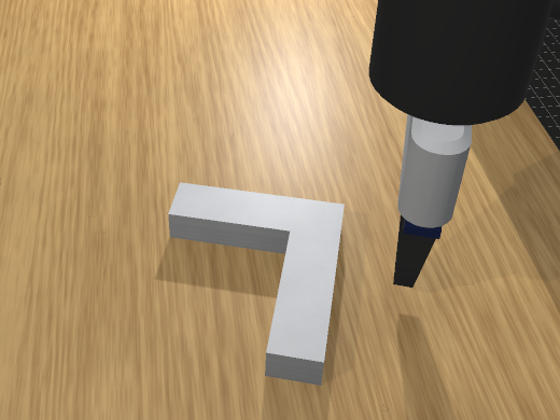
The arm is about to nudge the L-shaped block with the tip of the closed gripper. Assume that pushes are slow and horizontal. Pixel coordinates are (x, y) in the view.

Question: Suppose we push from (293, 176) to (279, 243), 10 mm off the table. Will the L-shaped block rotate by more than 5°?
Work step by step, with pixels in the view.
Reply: In the view, it goes mostly down.
The center of mass is at (277, 256).
The push's line passes through the center of mass.
Pushing down, through the center of mass, slides it with almost no turn.
Answer: No
